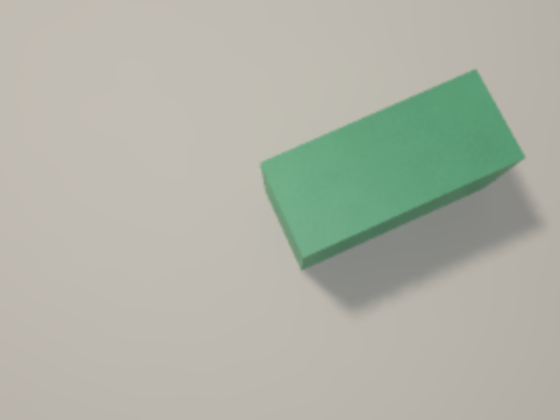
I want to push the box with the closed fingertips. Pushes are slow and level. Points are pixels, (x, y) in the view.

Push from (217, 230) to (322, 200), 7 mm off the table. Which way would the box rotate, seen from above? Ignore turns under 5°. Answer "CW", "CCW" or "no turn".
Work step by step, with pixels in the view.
In the view, it goes mostly right.
The center of mass is at (382, 176). Projected to the push's height, it's at (377, 185).
The push's line passes through the center of mass.
Pushing right, through the center of mass, slides it with almost no turn.
Answer: no turn
